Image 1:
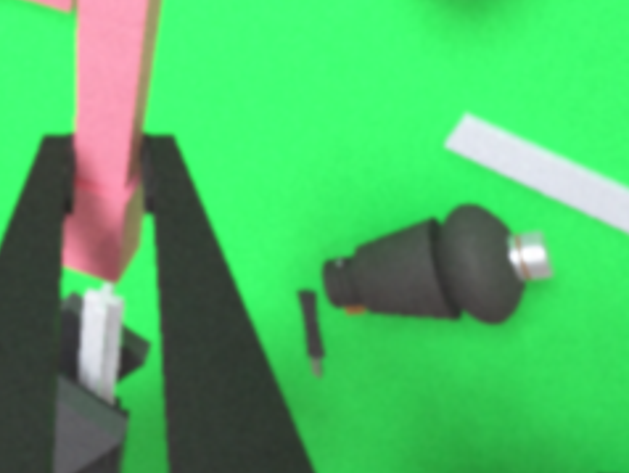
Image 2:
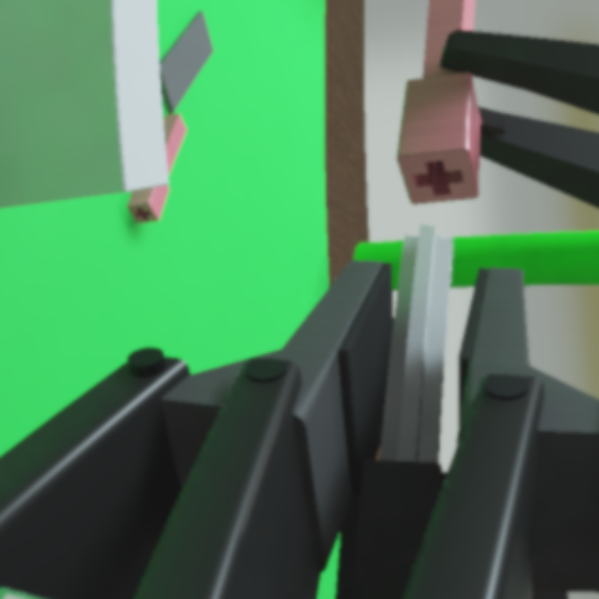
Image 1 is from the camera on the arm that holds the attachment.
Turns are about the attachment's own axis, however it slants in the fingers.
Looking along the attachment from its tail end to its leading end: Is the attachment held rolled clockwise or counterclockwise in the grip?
clockwise
